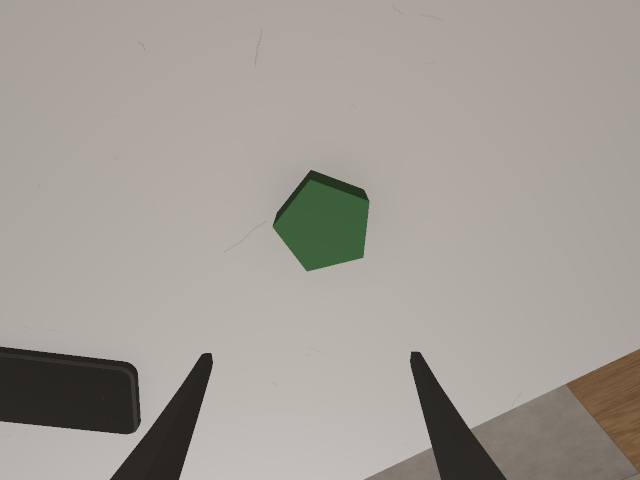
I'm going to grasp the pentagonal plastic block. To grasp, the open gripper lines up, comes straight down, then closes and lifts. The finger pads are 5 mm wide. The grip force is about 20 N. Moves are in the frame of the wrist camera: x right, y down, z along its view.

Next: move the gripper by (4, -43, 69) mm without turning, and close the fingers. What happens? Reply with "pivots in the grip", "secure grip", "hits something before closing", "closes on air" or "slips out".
closes on air
